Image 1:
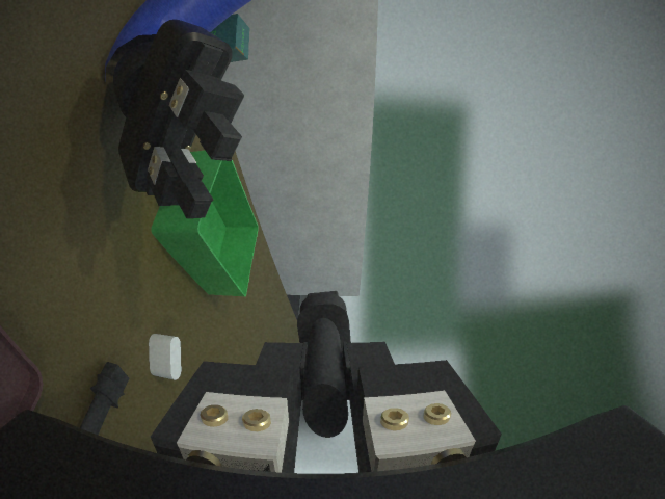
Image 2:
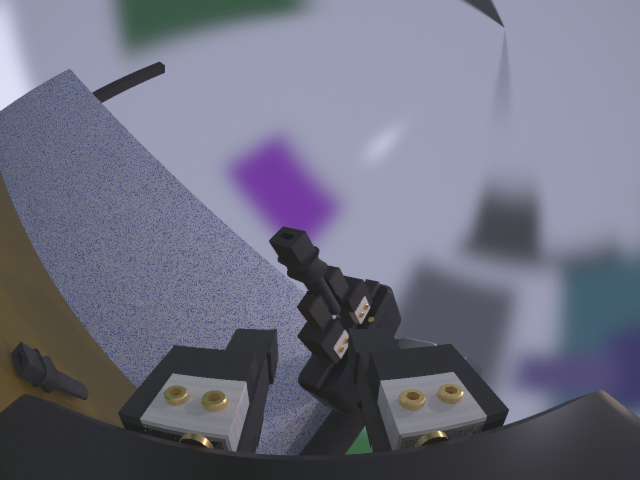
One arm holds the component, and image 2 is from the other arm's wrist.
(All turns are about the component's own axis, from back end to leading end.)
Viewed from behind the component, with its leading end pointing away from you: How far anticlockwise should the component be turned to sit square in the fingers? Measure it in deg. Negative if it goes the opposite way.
-6
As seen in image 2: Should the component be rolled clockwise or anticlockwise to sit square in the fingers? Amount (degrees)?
6° anticlockwise
